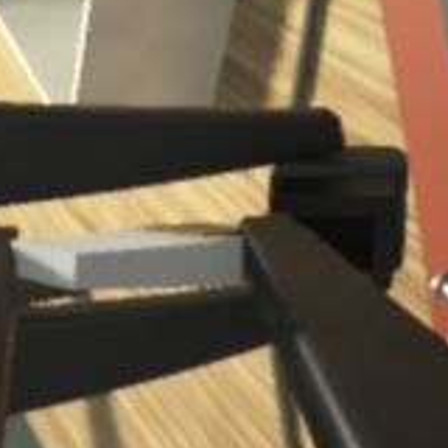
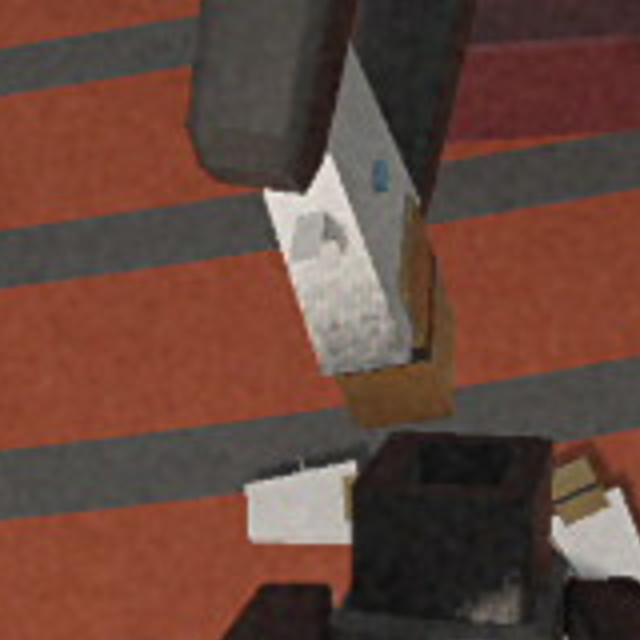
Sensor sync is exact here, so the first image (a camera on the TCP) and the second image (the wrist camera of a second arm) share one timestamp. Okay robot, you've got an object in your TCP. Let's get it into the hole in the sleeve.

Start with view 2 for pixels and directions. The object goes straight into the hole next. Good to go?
No. Swing the object's rear end 15° right and 31° to the far side, pivoting on its tip. Twist it 4° clockwise, as seen from its rear end. Move the object 3.7 mm right and 10.5 mm to the far side. Then guide it straight in.
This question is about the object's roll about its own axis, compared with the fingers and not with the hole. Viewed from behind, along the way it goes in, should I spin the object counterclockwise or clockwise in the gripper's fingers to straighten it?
counterclockwise
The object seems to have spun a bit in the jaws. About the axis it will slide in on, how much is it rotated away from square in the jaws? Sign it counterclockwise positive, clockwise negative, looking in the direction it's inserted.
-7°
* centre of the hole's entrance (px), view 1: (331, 243)
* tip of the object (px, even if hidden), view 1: (239, 249)
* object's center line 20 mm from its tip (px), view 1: (120, 259)
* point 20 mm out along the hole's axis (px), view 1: (318, 296)
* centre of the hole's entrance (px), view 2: (457, 462)
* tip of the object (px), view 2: (408, 374)
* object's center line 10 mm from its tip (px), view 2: (368, 269)
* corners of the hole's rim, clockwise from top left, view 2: (420, 440), (516, 445), (499, 487), (393, 481)
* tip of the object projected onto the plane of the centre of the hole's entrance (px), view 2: (407, 504)
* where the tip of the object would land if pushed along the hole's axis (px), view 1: (250, 227)
